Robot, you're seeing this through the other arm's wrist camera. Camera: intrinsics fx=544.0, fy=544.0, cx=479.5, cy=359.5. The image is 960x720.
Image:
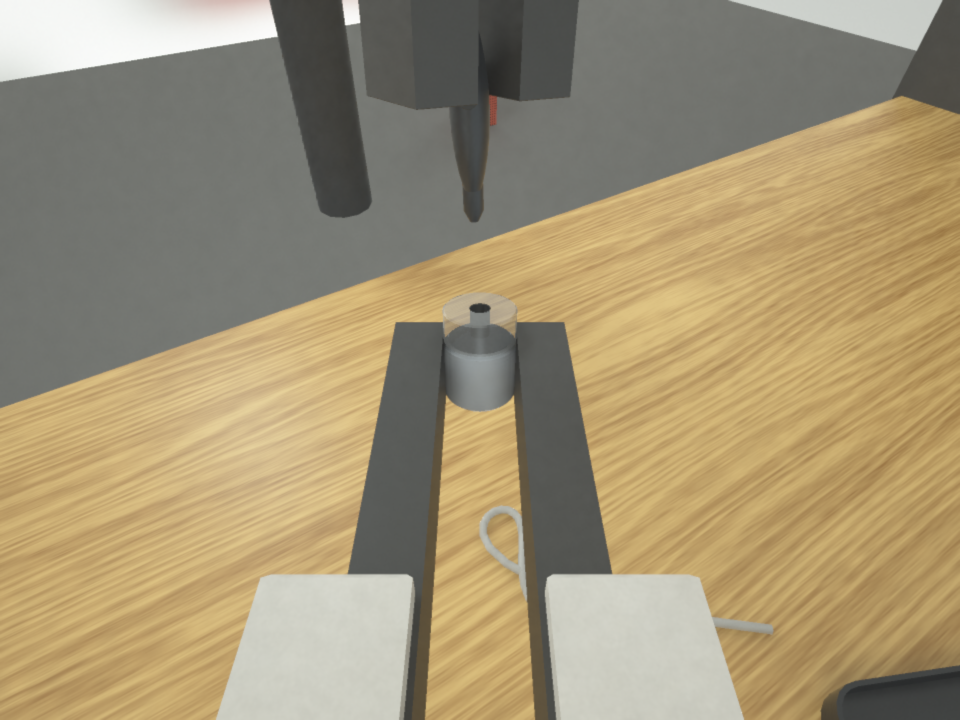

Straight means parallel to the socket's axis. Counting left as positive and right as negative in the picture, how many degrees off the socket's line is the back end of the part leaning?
2°
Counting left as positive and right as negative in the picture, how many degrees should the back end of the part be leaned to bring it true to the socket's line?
-2°
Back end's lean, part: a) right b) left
b
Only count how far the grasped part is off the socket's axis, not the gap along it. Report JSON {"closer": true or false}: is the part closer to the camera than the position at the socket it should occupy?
{"closer": true}
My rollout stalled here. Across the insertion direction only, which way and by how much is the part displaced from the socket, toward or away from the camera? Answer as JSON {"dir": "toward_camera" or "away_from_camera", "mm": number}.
{"dir": "toward_camera", "mm": 1.4}
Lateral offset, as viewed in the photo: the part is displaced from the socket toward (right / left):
Left
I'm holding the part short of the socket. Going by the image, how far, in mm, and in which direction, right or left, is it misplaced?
1.2 mm, left
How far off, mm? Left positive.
1.2 mm
